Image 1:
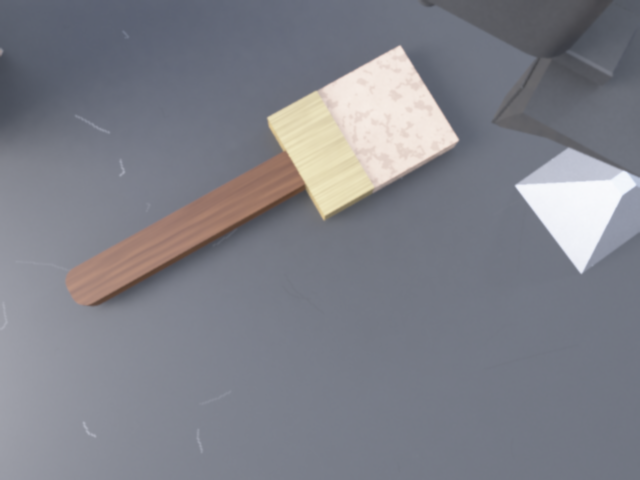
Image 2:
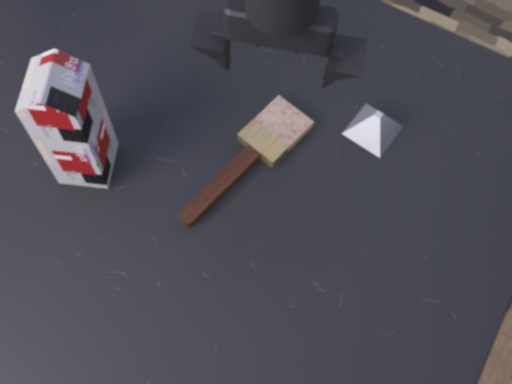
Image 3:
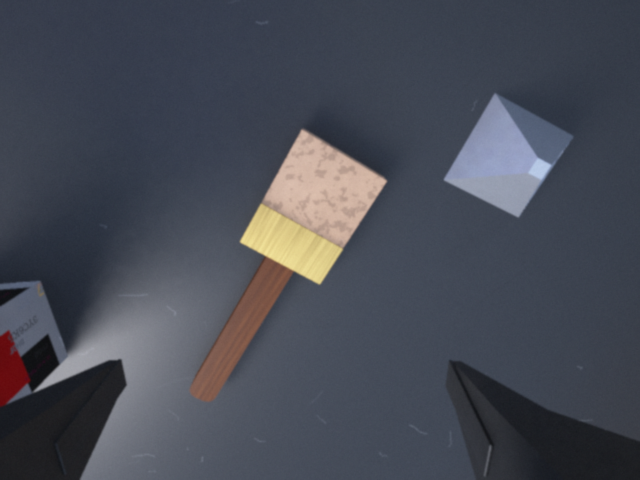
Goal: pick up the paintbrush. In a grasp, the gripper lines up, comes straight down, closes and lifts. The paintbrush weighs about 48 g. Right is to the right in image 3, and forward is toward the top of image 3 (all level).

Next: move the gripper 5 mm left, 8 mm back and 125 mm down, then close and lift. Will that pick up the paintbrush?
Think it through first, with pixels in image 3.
Open fingertips: (220, 241) and (372, 241)
Their height above the table: 5 mm
Way in: clear.
The fingers overlap it by 8 mm from their tips.
Width at the pads: 62 mm
Once gripped, the pads press on it about 15° from head-on.
Weight: about 48 g
Center of mass: (281, 259), 16 mm horizontally from the middle of where it's gripped
The pads can hold that.
Answer: Yes

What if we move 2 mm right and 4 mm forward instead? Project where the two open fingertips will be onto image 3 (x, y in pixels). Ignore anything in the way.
(128, 361) and (455, 362)

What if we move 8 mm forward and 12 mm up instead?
(96, 378) and (465, 379)
